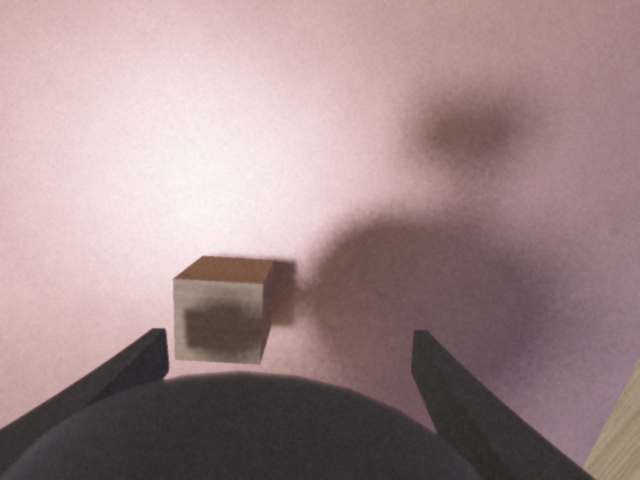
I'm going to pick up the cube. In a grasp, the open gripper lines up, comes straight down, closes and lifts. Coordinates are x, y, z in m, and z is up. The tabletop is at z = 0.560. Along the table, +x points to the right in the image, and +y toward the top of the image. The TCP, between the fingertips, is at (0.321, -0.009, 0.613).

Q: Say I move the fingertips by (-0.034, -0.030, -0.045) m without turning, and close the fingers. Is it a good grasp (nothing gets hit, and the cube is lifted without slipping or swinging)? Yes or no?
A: No
